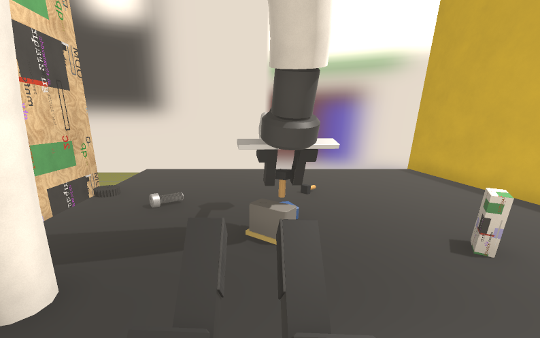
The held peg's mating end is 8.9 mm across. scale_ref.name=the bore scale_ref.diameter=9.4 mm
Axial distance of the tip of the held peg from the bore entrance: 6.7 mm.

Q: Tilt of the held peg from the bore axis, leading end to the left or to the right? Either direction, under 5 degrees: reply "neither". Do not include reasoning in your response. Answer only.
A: neither
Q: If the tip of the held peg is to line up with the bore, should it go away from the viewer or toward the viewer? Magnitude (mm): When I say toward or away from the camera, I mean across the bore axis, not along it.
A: Hard to tell from this view: probably between 12.0 mm toward and 7.0 mm away. I'd look again from closer, or from another side.
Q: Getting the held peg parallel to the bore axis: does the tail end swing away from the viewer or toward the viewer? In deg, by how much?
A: Hard to tell from this view: probably between 20 degrees toward and 10 degrees away. I'd look again from closer, or from another side.
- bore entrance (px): [263, 202]
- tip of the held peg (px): [281, 196]
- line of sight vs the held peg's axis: 74 degrees
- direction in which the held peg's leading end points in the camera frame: [0.00, 0.95, 0.30]
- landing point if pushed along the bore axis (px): [281, 201]
